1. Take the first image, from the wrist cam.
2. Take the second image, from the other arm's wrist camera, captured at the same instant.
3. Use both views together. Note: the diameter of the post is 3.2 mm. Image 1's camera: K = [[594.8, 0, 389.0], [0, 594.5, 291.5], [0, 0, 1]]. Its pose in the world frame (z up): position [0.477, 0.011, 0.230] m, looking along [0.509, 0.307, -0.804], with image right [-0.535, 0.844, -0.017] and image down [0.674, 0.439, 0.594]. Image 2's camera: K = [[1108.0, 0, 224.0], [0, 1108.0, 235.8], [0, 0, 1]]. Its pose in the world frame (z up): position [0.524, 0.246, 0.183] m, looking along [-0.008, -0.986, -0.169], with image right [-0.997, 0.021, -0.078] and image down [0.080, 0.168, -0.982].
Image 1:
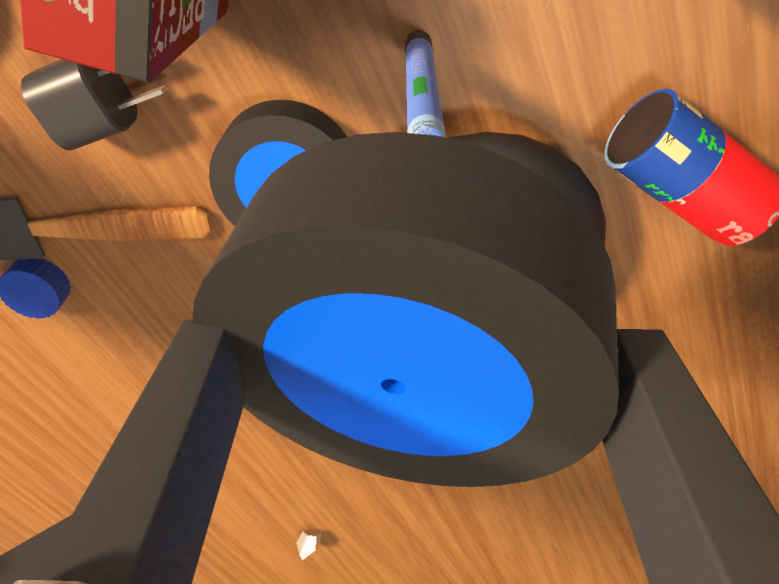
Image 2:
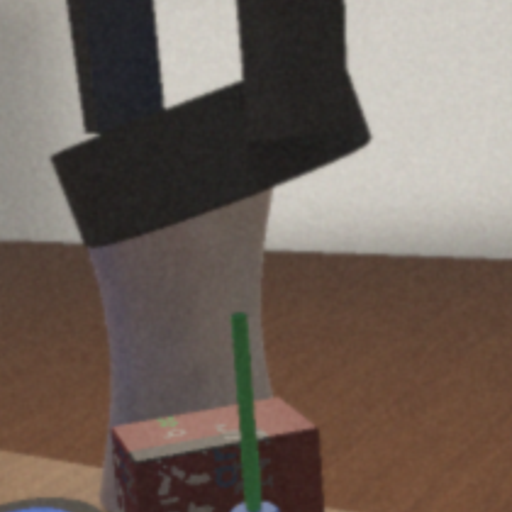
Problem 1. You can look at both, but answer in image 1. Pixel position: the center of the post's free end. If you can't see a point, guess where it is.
[434, 229]
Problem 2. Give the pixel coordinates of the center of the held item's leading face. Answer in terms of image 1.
[419, 290]
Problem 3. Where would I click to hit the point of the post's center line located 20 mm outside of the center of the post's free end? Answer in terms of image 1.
[439, 294]
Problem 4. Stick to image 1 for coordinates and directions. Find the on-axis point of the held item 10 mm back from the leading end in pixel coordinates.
[405, 340]
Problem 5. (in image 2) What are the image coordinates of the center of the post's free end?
[238, 313]
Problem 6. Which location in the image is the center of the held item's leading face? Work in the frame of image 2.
[229, 194]
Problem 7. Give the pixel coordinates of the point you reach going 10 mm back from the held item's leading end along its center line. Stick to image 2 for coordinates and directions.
[210, 143]
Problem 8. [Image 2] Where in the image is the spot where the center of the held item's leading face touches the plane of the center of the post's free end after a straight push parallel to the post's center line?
[237, 308]
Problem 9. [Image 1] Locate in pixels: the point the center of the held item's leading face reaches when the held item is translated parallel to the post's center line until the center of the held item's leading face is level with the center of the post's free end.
[416, 219]
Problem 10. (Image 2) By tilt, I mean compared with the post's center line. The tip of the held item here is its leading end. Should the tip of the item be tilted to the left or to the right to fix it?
The tip should be tilted to the left.
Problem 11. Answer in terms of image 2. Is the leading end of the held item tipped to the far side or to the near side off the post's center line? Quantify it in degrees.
4 deg to the near side
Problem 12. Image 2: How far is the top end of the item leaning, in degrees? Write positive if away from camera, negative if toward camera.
+4°
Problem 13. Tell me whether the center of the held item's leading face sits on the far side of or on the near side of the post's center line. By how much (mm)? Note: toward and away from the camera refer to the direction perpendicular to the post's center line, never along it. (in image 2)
4.0 mm to the far side
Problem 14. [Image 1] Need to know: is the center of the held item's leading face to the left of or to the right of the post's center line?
Left
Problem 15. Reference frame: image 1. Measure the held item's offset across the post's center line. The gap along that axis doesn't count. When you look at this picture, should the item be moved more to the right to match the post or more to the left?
right
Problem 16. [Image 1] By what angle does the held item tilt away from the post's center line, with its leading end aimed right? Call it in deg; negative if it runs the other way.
13
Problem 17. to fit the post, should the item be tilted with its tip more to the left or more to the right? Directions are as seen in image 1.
left
